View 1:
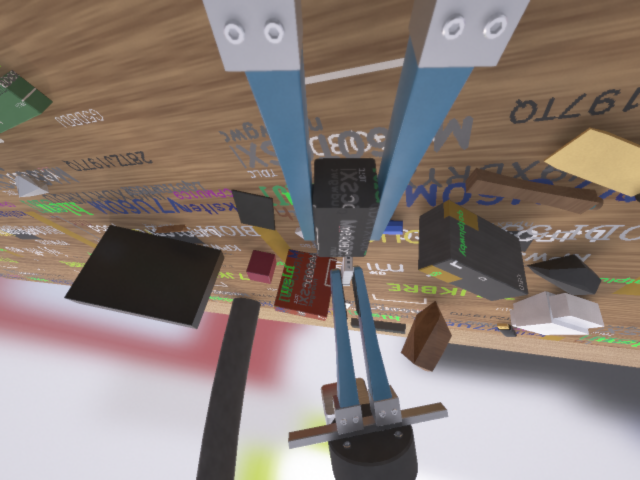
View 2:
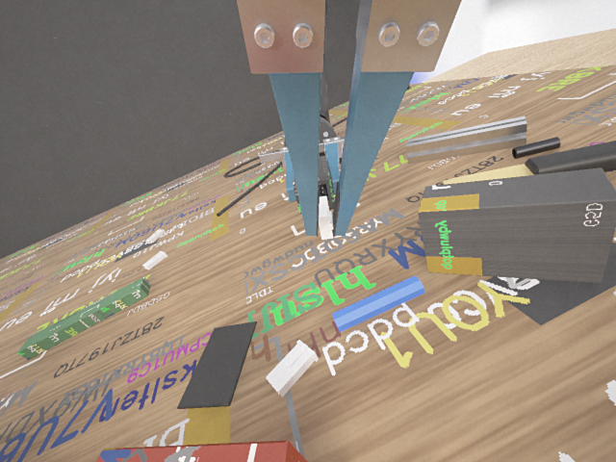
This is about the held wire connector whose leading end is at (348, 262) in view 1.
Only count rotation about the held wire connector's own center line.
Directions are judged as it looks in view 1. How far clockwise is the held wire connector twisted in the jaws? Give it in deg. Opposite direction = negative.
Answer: 11
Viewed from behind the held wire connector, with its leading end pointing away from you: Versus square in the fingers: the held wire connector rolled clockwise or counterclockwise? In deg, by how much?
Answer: Counterclockwise, 11 deg
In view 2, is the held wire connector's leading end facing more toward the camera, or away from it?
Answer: Away
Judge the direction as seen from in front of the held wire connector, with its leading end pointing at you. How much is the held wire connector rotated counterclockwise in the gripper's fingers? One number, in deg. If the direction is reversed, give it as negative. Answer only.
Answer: -11
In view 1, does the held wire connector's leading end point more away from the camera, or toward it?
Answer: Toward
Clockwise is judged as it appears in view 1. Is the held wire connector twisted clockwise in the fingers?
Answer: Yes
